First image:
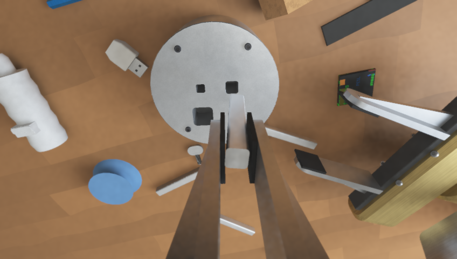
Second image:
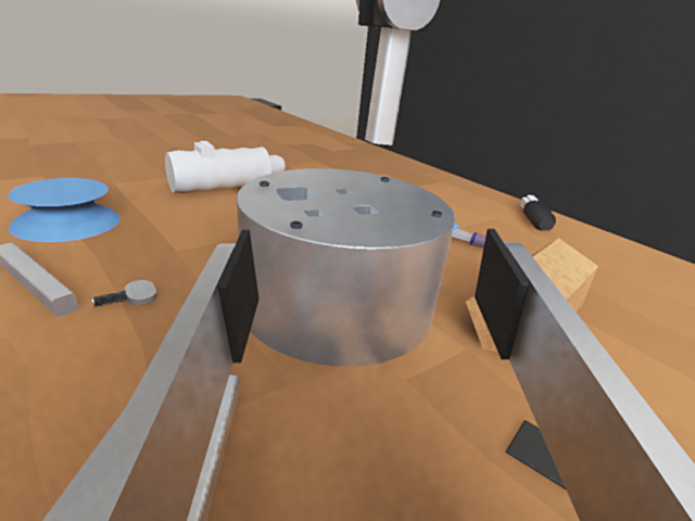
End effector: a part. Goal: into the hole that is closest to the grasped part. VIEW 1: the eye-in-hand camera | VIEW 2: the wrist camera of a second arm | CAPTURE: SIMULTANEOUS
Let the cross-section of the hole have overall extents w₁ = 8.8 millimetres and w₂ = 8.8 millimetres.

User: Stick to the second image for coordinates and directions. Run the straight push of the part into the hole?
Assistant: Not yet. Swing the part's tail end 4.7 deg toward the viewer, pivoting on its tip. Roll it 5.4 deg anticlockwise, as seen from its tail end. Shift the part 1.9 mm to the left and 0.7 mm away from the viewer. Then slide it straight in.

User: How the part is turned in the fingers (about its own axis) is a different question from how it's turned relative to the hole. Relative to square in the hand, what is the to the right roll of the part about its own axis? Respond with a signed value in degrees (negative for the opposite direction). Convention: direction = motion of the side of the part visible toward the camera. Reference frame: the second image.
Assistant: -3.7

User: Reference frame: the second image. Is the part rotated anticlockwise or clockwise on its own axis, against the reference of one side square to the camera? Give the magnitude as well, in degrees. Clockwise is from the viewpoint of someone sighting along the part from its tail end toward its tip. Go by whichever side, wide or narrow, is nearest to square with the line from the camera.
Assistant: 23.8 deg anticlockwise
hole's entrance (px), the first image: (231, 87)
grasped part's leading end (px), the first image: (236, 101)
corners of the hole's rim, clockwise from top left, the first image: (225, 81), (238, 81), (238, 93), (225, 93)
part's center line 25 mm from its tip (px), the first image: (236, 118)
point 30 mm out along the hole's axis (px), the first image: (234, 105)
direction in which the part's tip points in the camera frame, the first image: [0.03, -0.45, 0.89]
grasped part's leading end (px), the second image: (378, 141)
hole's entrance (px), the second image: (365, 209)
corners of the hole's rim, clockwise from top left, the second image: (350, 206), (370, 205), (380, 213), (360, 214)
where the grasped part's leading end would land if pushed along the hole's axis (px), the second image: (369, 211)
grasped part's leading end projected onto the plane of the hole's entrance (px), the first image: (234, 85)
